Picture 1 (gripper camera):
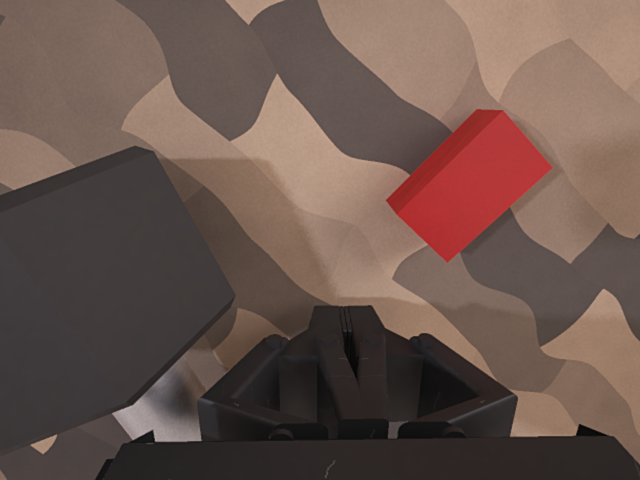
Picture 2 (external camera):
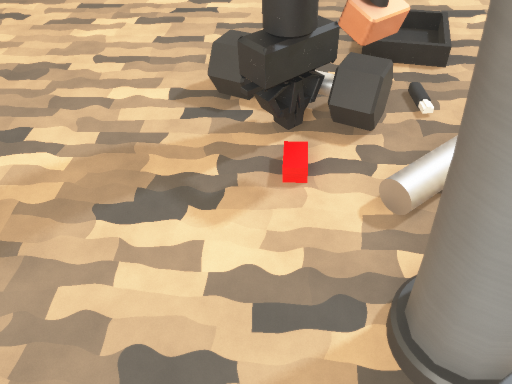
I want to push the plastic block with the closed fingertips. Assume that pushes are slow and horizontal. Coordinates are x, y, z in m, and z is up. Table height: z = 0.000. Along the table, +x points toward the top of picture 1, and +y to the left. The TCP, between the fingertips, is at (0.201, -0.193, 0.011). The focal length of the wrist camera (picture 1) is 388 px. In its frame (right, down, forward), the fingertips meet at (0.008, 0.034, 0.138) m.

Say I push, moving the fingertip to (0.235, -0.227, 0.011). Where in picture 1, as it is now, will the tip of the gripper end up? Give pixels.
(449, 245)

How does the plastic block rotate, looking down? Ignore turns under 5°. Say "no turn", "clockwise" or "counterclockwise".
counterclockwise
